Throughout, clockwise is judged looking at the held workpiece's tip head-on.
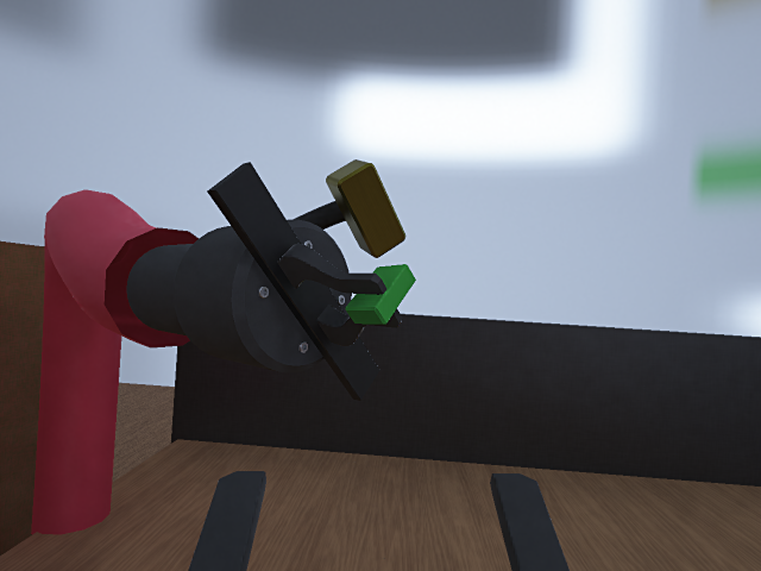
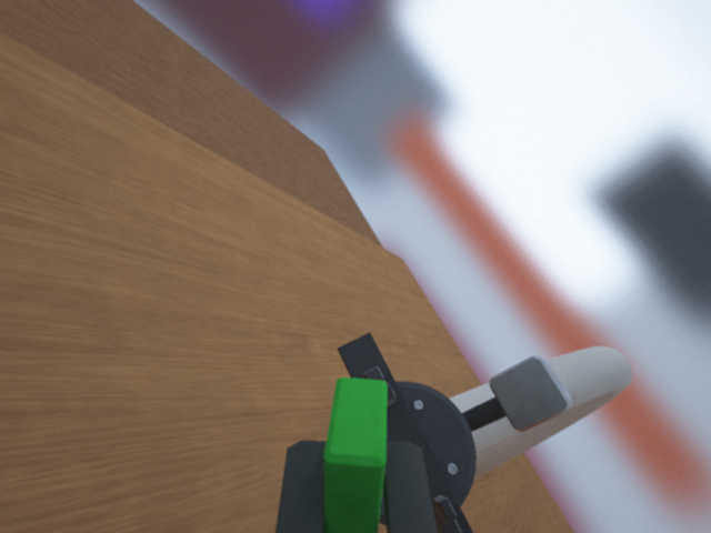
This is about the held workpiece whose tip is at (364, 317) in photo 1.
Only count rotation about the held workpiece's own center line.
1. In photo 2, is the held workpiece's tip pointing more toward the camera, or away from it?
away

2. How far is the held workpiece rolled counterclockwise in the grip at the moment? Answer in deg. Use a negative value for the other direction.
5
